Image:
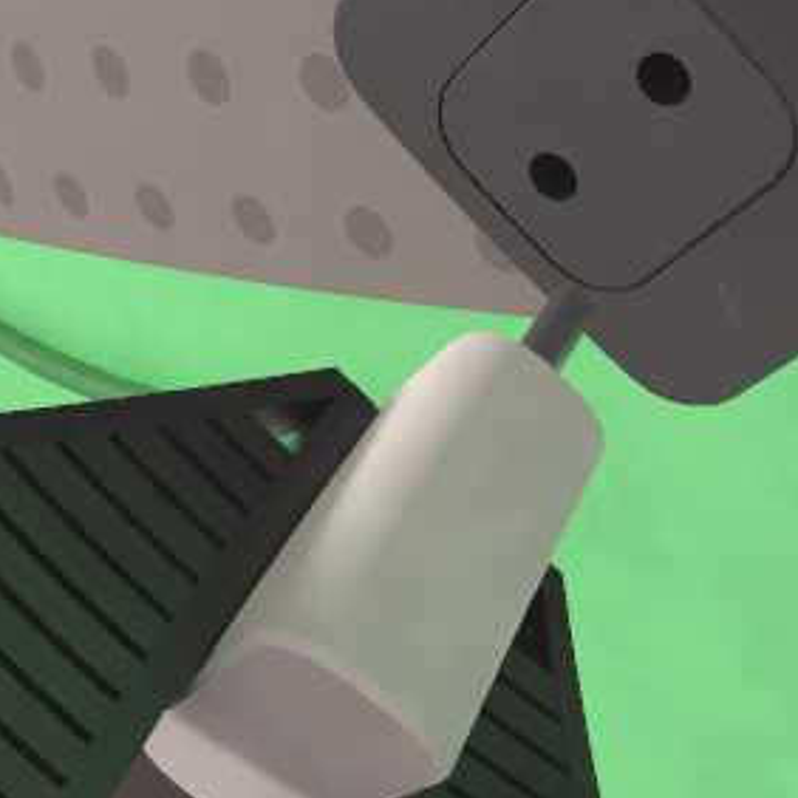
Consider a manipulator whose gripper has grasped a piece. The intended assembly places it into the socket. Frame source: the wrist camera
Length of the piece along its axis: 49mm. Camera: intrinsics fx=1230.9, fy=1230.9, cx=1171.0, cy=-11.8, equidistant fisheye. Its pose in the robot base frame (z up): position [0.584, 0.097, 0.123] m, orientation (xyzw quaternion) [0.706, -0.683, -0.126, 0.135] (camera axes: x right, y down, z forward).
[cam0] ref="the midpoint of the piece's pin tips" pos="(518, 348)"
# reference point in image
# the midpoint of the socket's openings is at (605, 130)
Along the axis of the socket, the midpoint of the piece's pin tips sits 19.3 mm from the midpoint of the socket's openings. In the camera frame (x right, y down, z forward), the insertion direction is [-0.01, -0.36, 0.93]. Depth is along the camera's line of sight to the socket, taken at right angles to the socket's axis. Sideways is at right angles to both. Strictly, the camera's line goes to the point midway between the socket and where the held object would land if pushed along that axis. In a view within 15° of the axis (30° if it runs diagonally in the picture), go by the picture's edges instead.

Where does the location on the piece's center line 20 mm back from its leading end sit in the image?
(427, 488)

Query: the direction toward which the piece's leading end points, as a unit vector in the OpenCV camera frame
[-0.03, -0.35, 0.94]

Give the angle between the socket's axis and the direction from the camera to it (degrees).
38°

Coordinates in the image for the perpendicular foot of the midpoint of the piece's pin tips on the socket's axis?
(523, 231)

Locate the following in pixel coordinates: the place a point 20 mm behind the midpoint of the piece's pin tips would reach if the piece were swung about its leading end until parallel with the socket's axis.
(425, 490)

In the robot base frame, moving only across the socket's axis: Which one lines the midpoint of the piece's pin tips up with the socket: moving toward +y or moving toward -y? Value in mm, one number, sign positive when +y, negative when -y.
-4.0

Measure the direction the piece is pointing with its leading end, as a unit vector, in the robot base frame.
[-0.02, 0.02, -1.00]

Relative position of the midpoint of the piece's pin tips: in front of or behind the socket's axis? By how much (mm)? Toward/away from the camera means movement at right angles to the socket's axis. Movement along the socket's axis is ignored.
Behind, 12.6 mm

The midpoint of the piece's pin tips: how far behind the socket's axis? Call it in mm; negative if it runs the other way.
12.6

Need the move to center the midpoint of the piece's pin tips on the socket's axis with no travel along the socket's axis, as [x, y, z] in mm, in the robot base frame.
[13.3, -4.0, 0.0]

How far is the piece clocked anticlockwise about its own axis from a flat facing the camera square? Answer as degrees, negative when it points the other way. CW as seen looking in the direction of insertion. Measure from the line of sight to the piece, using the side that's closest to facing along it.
-11

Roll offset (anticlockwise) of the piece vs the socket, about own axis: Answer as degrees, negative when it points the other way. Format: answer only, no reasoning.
0

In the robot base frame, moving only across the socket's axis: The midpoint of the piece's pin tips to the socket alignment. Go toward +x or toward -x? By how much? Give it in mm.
+x, 13.3 mm

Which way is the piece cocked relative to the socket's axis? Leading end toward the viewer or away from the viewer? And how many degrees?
Away, 1°

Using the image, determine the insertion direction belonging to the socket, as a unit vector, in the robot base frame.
[0.00, 0.00, -1.00]
